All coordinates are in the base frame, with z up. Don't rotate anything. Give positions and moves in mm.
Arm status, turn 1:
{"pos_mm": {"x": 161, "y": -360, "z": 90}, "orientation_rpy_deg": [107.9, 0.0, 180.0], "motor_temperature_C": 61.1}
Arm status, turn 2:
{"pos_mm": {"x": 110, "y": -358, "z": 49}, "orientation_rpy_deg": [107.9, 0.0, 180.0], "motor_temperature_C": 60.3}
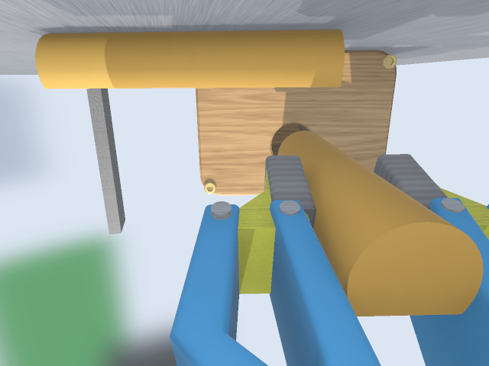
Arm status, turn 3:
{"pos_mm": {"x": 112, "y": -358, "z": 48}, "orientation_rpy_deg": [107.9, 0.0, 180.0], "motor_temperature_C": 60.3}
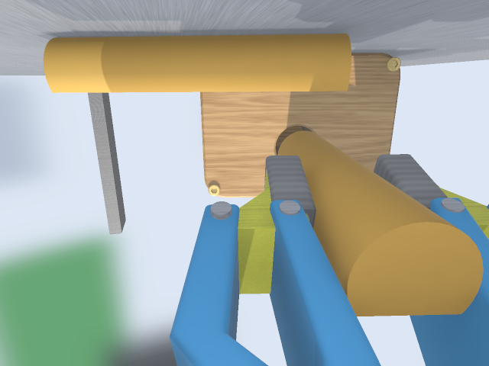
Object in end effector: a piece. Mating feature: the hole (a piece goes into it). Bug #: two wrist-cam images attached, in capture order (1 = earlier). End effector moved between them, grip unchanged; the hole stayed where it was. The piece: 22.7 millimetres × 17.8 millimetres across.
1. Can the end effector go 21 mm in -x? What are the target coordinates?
{"x": 91, "y": -358, "z": 48}
